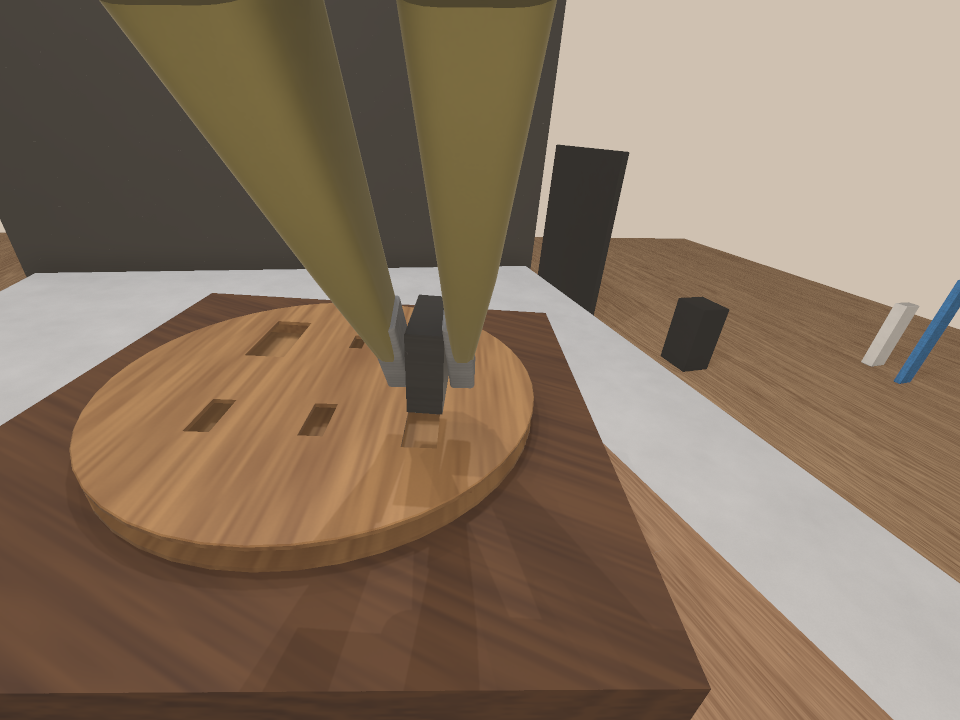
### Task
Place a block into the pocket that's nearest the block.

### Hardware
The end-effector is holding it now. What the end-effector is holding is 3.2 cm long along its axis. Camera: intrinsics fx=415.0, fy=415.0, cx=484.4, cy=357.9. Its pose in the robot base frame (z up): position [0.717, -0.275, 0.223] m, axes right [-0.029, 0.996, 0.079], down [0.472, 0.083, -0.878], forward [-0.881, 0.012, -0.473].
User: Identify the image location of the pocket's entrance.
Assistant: (422, 423)
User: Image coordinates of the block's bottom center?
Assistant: (430, 388)
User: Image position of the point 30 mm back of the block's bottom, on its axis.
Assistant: (430, 318)
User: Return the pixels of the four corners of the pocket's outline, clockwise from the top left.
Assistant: (410, 401), (441, 402), (436, 448), (400, 447)
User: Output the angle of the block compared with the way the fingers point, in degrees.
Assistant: 25°
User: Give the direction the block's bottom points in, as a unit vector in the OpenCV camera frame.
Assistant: [-0.08, 0.83, 0.55]
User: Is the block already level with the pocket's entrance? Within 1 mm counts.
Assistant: no
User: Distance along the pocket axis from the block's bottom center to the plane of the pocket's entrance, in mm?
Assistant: 18 mm
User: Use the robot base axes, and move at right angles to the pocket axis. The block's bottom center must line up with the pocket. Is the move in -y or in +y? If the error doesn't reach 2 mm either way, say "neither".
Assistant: -y
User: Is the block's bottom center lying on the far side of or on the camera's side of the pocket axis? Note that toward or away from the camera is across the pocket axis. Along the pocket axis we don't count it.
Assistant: camera's side
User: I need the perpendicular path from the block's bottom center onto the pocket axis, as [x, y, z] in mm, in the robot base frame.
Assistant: [-1.9, -3.1, 0.0]
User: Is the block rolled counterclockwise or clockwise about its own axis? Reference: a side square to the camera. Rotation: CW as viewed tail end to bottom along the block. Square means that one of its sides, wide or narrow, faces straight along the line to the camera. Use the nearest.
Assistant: clockwise
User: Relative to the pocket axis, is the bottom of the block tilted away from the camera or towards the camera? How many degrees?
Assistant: away, 5°
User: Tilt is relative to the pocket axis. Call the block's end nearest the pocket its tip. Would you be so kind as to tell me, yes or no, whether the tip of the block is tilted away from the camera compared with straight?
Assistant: Yes
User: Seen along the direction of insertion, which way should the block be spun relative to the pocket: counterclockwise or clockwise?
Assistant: It should be spun counterclockwise.
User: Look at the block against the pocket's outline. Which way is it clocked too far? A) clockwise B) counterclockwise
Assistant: A
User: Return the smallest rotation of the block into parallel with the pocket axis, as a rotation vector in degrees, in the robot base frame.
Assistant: [0, -5, 0]
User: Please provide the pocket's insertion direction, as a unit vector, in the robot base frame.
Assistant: [0.00, 0.00, -1.00]
